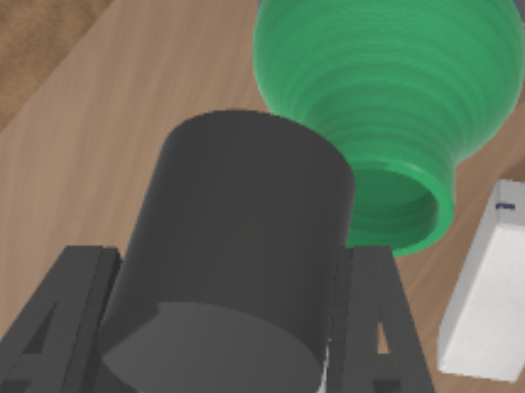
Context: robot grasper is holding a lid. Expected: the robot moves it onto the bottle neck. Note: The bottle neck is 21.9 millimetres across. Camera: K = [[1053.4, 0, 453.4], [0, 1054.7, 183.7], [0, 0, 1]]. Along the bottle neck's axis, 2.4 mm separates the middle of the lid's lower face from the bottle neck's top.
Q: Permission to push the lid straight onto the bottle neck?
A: No. Tilt the lid's rear end 3° right and 2° closer to the camera, pivoting on its leading end. Move the lid 16.2 mm right and 7.0 mm farther from the camera. Then guide it straight on.
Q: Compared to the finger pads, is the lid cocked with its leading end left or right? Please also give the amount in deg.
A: 5° right
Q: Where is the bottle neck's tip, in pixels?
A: x=375, y=211
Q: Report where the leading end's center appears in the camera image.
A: x=259, y=175
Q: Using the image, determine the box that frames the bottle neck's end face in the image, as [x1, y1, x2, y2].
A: [301, 161, 450, 257]
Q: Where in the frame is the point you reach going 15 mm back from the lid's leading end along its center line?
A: x=234, y=269
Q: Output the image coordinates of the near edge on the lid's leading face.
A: x=263, y=110
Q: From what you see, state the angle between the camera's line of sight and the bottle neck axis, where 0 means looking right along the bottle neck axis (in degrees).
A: 50
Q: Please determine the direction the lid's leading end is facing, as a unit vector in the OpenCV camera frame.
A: [0.08, -0.77, 0.64]
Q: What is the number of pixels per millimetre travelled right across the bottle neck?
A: 7.2
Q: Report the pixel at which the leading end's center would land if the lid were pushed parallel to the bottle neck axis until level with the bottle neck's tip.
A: x=261, y=162
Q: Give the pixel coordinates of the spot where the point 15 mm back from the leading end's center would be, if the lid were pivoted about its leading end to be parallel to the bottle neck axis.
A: x=241, y=267
